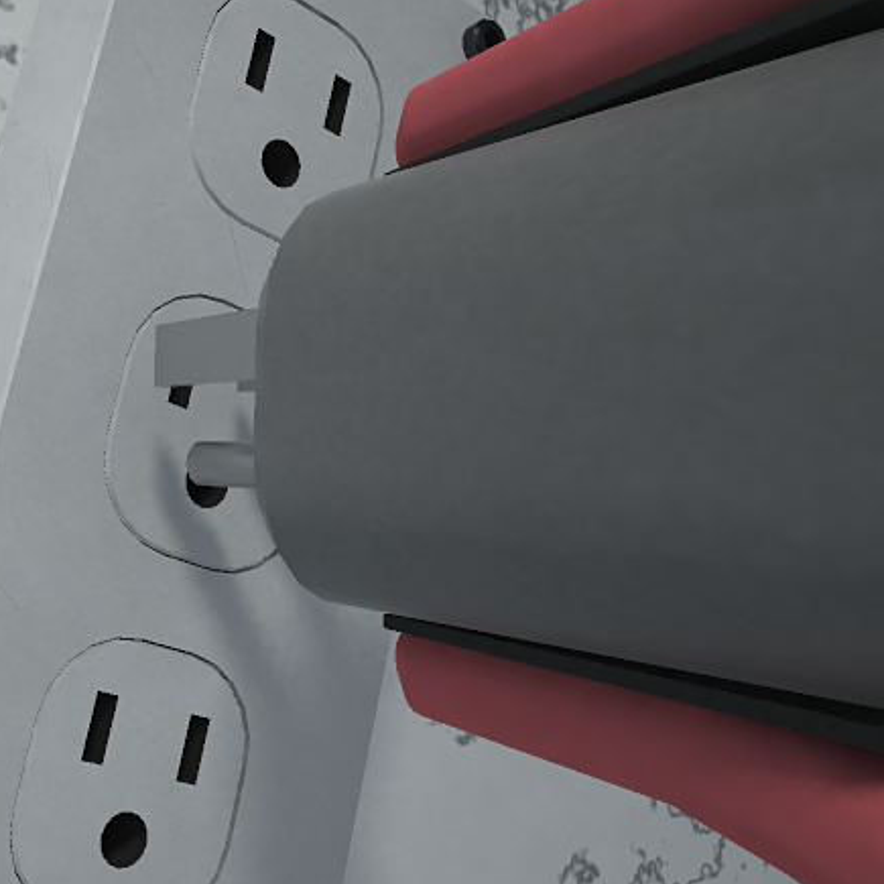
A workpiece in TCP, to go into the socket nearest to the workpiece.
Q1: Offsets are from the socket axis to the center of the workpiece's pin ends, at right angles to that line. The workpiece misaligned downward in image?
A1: No
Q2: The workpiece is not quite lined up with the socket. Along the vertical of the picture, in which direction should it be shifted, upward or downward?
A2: Downward
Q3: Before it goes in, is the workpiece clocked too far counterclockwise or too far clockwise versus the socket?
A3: counterclockwise
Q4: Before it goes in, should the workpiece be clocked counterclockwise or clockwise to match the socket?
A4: clockwise
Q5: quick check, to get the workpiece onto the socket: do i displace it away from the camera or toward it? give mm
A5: away from the camera, 7 mm
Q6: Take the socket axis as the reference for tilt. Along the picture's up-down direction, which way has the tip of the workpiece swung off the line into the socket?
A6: Upward
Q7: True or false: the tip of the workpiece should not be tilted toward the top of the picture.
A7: True
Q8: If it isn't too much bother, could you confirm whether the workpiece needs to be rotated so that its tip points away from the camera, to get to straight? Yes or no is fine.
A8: Yes
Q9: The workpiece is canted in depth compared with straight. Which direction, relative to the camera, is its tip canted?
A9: Toward the camera
